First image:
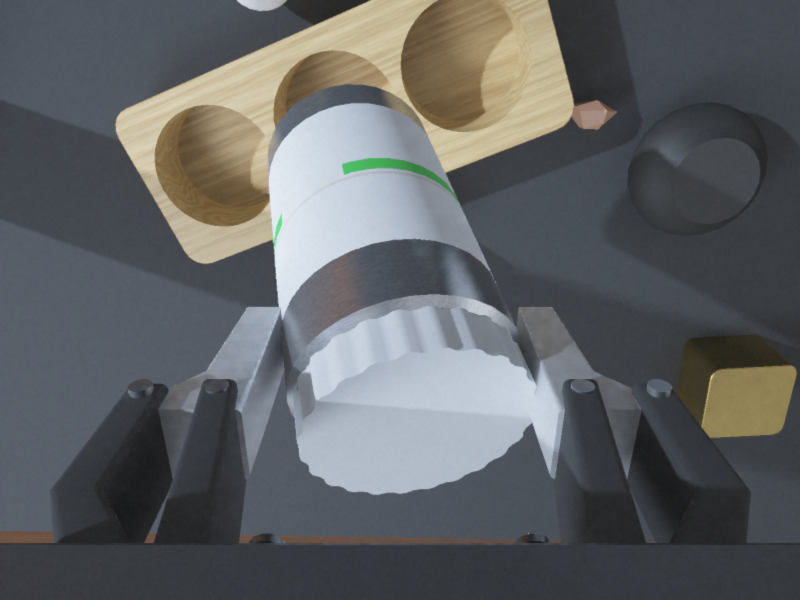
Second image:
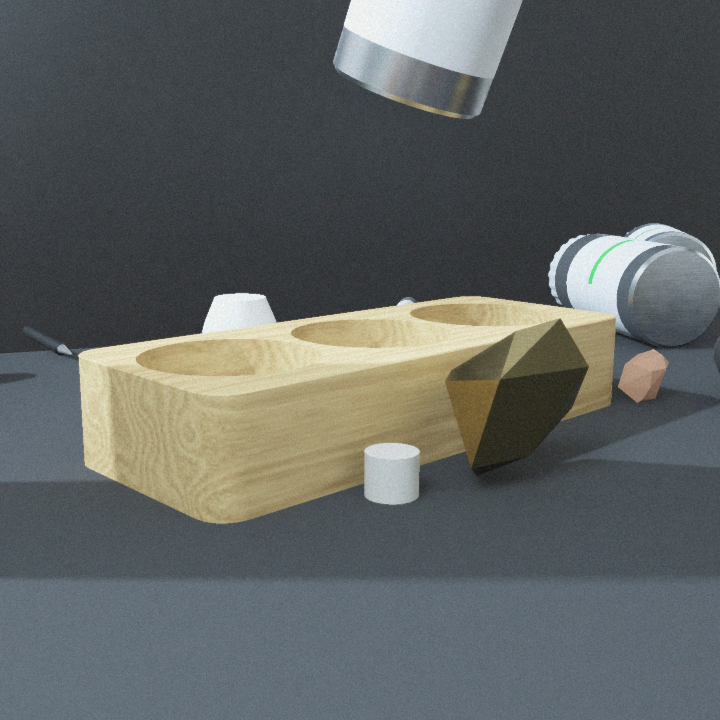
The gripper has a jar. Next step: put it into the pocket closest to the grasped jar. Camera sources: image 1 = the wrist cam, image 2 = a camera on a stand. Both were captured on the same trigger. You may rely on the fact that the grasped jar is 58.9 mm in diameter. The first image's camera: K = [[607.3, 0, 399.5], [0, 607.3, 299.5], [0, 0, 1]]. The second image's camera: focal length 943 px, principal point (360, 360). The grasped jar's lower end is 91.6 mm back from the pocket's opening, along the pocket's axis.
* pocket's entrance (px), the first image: (336, 118)
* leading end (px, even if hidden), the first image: (349, 159)
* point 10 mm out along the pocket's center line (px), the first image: (334, 121)
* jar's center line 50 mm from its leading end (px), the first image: (371, 244)
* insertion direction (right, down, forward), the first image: [0.00, -0.43, 0.90]
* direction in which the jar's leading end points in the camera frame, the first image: [-0.20, -0.69, 0.70]
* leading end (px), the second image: (405, 92)
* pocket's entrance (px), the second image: (371, 332)
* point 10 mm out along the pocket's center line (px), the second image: (371, 307)
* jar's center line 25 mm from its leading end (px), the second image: (427, 26)
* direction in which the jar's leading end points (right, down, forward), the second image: [-0.31, 0.86, 0.40]
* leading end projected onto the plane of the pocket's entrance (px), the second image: (401, 330)
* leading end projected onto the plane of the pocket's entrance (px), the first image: (363, 119)
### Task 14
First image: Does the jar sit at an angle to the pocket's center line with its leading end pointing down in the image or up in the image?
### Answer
up
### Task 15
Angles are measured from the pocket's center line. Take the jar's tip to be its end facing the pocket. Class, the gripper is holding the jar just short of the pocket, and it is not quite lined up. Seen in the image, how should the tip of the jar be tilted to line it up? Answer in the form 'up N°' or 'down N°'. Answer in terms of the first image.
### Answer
down 19°
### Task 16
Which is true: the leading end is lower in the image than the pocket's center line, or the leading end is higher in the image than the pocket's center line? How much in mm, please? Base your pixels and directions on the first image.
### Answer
lower, 0.3 mm
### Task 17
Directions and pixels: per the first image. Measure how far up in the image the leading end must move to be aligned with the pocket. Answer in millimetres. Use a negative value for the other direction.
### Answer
+0.3
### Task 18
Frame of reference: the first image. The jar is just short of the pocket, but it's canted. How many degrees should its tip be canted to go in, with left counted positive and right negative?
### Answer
-11°
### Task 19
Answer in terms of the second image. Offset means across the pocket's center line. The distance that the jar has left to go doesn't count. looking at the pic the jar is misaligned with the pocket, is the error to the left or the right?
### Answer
to the right
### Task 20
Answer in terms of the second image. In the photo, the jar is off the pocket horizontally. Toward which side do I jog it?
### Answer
The left side
